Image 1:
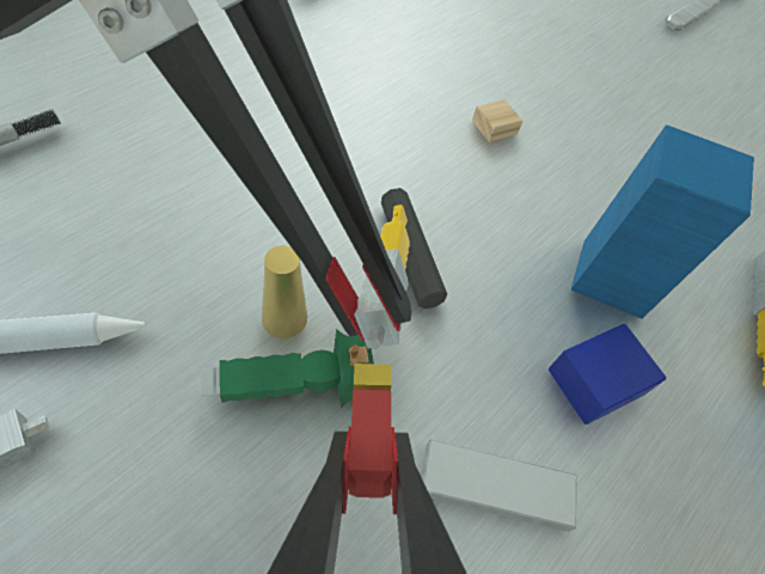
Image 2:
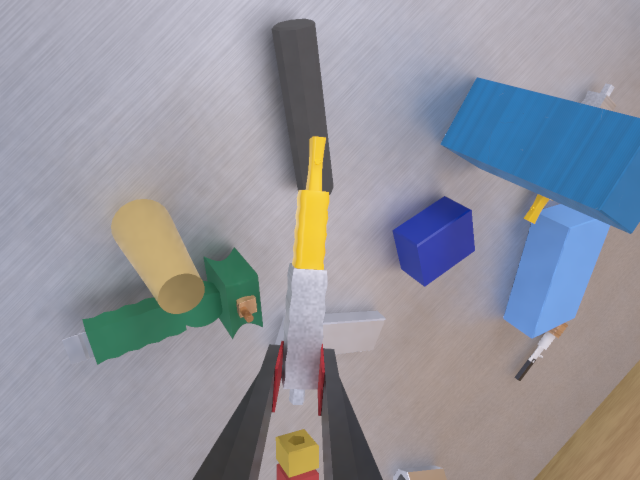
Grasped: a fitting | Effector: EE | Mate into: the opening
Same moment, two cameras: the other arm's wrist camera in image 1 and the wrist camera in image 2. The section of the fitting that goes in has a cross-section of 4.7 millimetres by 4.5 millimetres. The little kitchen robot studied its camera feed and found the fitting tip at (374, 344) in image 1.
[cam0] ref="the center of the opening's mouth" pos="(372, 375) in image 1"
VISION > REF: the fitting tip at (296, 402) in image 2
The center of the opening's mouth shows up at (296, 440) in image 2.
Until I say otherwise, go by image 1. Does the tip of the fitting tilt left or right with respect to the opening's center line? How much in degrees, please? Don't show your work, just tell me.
left, 7°
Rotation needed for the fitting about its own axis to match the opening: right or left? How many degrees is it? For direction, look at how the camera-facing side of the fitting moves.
right, 18°
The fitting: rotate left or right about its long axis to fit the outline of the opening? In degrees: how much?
right, 18°
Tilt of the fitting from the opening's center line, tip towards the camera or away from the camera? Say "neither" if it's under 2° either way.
towards
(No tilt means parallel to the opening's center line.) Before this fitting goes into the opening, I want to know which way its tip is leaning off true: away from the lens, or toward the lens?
Toward the lens
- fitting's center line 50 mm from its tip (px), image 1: (392, 252)
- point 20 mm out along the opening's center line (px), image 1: (373, 326)
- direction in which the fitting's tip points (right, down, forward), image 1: [-0.12, 0.59, -0.80]
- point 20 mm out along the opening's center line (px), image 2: (295, 378)
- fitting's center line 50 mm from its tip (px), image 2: (309, 236)
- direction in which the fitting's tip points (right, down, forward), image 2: [-0.08, 0.99, 0.07]
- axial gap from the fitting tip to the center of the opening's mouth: 12.3 mm
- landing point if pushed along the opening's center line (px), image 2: (297, 439)
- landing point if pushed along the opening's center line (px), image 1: (373, 375)
